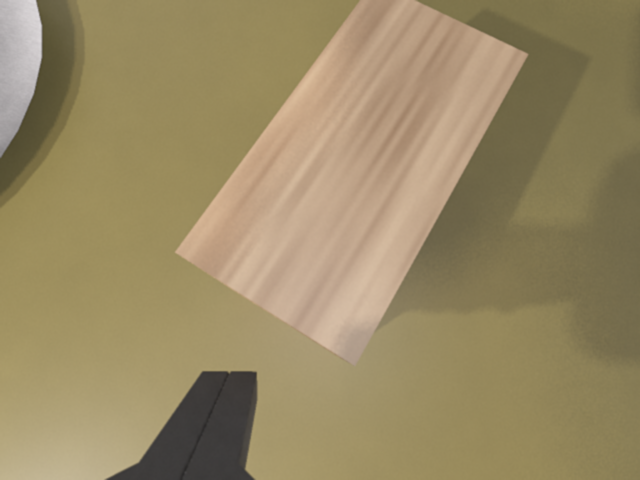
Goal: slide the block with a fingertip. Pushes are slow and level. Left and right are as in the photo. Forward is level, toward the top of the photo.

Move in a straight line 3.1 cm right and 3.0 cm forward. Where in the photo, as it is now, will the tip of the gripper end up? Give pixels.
[334, 282]

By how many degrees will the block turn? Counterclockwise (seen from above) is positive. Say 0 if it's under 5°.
10
